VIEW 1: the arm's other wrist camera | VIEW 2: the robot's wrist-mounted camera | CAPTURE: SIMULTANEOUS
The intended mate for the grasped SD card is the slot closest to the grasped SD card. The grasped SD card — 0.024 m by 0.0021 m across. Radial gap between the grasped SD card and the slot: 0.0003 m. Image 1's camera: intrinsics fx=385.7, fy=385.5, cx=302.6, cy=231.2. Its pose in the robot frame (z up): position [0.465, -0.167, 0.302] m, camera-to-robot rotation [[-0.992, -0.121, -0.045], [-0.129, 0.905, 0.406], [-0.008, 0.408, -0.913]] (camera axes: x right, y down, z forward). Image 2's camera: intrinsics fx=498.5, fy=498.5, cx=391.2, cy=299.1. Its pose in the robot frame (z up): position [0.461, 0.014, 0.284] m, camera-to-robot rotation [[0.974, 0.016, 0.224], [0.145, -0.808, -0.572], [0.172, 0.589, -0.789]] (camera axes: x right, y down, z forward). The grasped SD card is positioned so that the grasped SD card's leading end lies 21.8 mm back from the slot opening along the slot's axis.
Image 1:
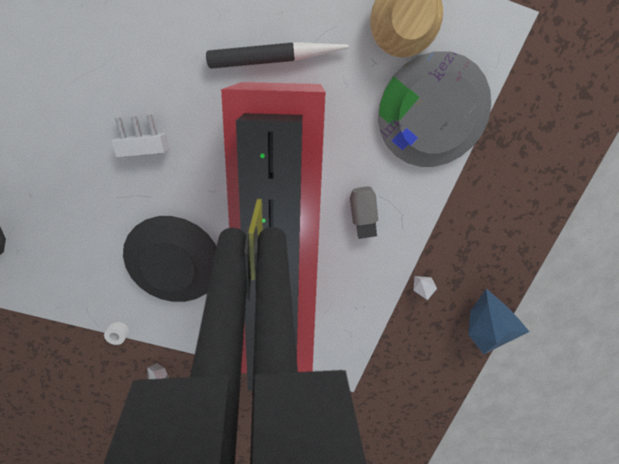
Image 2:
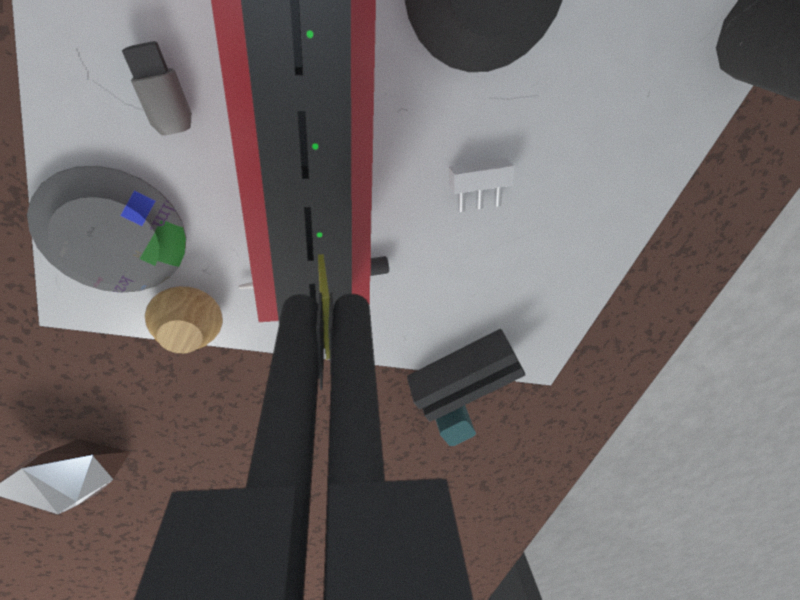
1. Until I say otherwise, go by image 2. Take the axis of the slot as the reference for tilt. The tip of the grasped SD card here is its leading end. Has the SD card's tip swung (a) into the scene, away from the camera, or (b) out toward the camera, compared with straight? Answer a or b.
a

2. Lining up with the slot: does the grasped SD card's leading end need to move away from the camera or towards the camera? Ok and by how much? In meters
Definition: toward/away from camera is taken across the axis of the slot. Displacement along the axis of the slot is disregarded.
0.0088 m towards

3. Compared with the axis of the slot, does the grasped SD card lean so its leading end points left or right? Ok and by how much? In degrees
0°

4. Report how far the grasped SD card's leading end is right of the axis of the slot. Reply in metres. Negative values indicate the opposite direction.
0.0032

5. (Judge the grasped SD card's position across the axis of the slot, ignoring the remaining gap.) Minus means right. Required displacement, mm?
3.2 mm

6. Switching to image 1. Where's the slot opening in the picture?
[271, 220]

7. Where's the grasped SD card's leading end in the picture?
[260, 221]

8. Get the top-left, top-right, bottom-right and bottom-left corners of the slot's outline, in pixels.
[268, 199], [273, 199], [273, 240], [268, 240]

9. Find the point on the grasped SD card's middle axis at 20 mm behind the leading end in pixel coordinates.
[255, 242]

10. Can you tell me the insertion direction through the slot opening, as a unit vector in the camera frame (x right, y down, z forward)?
[0.01, -0.41, 0.91]

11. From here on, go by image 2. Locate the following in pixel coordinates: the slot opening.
[309, 234]

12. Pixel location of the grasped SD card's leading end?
[322, 282]

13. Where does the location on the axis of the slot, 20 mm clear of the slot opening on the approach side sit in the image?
[311, 261]

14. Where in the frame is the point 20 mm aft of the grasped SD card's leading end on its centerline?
[325, 310]

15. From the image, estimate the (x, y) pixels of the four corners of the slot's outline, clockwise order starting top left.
[303, 207], [310, 206], [314, 260], [307, 261]

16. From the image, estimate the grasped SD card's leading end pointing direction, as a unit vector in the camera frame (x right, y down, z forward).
[-0.17, -0.50, 0.85]

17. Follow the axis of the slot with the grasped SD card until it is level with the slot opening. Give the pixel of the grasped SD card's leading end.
[318, 253]

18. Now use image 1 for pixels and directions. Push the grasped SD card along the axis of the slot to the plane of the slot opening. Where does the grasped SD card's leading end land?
[264, 205]
